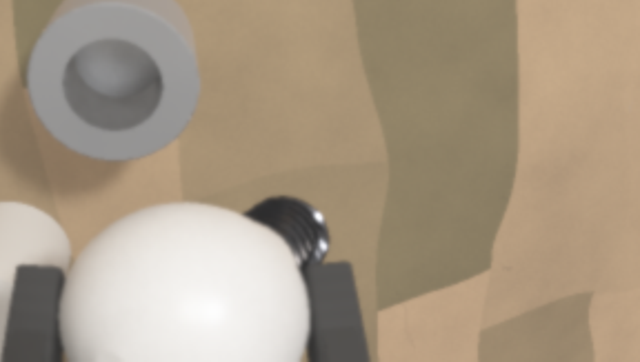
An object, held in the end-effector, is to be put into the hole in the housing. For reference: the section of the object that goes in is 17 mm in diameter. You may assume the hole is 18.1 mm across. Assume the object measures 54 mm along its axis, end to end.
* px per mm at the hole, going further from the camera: 5.2
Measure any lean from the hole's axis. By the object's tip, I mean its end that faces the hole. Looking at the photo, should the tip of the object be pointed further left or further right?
It should be pointed further left.
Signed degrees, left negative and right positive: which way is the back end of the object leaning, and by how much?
-30°
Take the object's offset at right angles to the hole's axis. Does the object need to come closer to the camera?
Yes.
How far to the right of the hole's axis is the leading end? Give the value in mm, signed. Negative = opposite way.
28.5
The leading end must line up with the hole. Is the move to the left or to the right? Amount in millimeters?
left, 28.5 mm
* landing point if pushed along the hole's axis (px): (281, 214)
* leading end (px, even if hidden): (288, 235)
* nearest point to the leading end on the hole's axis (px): (109, 102)
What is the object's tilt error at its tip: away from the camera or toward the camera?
The tip is off by 16° away from the camera.
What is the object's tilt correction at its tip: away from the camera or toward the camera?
The tip needs 16° toward the camera.
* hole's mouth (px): (112, 85)
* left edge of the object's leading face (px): (250, 234)
